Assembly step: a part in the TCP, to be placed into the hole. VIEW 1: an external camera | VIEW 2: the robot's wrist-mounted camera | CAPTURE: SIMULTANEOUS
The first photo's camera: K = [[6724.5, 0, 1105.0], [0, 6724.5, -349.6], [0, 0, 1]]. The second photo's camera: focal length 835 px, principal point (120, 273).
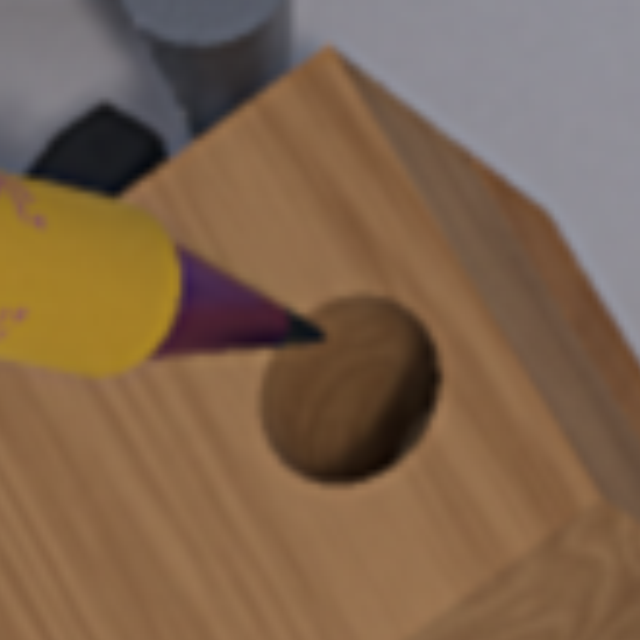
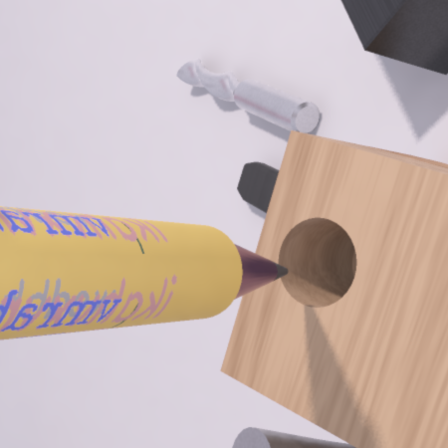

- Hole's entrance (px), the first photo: (350, 389)
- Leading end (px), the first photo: (318, 335)
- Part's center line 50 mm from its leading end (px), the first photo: (30, 272)
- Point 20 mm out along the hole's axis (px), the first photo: (264, 333)
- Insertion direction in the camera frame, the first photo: [0.31, 0.37, 0.88]
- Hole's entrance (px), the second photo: (316, 262)
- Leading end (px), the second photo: (284, 271)
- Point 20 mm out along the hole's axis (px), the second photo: (261, 262)
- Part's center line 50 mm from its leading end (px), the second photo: (163, 272)
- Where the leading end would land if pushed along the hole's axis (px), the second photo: (305, 271)
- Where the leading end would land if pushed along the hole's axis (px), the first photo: (352, 358)
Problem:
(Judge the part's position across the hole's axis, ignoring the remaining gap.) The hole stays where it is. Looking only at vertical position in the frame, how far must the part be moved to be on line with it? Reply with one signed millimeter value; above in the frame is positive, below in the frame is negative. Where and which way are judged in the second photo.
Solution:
+1.9 mm
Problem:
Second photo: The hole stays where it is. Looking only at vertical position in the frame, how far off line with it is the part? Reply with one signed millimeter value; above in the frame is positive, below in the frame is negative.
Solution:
-1.9 mm
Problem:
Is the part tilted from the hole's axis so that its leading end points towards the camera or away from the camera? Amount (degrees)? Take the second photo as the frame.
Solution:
Away, 11 deg
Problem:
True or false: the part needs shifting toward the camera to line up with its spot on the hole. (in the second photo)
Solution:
True
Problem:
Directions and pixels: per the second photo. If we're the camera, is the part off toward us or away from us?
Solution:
away from us
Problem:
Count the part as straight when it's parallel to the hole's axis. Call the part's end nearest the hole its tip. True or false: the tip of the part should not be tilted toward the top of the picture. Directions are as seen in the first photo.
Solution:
True
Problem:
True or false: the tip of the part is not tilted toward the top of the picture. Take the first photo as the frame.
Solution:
False
